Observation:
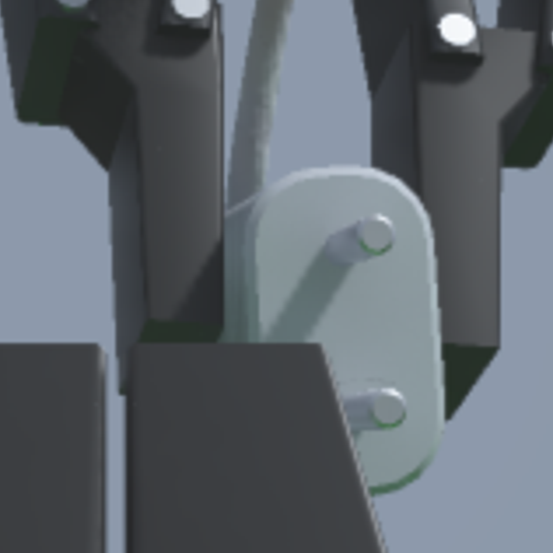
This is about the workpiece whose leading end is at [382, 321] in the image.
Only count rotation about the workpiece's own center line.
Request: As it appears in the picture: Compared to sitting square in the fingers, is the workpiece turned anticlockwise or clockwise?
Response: Anticlockwise
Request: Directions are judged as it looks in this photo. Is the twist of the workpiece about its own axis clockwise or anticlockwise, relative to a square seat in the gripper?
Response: Anticlockwise
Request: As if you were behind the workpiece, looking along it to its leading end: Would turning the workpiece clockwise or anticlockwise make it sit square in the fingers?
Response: Anticlockwise
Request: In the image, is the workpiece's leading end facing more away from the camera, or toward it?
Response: Toward
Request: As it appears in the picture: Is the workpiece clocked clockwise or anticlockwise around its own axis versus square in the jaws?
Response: Anticlockwise
